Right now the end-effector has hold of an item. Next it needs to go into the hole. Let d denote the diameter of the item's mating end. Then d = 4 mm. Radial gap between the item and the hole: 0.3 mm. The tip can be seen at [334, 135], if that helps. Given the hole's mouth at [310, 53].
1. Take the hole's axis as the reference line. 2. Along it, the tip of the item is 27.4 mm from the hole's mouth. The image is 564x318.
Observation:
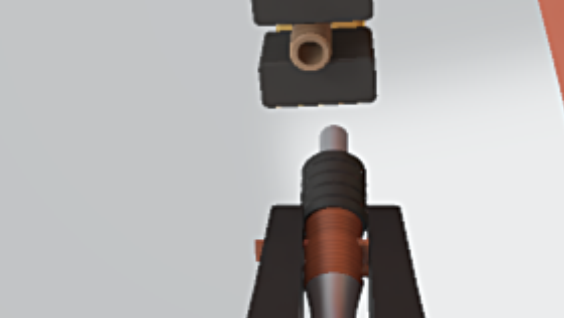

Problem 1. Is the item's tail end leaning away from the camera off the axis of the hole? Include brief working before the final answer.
Tip at [334, 135]
30 mm back along its center line: [333, 304]
If it were straight, that would be at [334, 277]
The difference has a component of 29.6 px away from the camera
At about 6.8 px/mm, that's 29.6 / 6.8 = 4.4 mm
Its tail end leans asin(4.4 / 30) = 8° that way, so its tip points towards the camera
Final answer: yes

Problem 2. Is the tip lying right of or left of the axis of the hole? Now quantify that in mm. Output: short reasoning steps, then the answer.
Tip at [334, 135], hole at [310, 53]
Gap along the axis ≈ 27.4 mm
Pushed straight in, it lands at [333, 51]
Its miss has a component of 23.4 px right
Scale that way ≈ 6.02 px/mm
Offset = 23.4 / 6.02 = 3.9 mm
Final answer: 3.9 mm right

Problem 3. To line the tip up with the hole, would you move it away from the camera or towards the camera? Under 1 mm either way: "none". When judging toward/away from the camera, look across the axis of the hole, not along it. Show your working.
Tip at [334, 135], hole at [310, 53]
Gap along the axis ≈ 27.4 mm
Pushed straight in, it lands at [333, 51]
Its miss has a component of 2.5 px towards the camera
Scale that way ≈ 5.44 px/mm
Offset = 2.5 / 5.44 = 0.5 mm
Final answer: none

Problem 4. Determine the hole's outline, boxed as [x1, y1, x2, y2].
[296, 40, 323, 65]

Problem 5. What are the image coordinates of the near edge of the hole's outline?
[310, 40]

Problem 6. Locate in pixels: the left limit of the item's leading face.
[319, 135]

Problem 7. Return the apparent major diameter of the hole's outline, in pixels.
27

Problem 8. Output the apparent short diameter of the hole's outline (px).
24

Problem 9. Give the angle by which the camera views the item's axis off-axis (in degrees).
39

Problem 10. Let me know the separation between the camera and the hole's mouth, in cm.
14.1 cm

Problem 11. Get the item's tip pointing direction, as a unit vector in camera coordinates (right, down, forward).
[0.00, -0.46, 0.89]
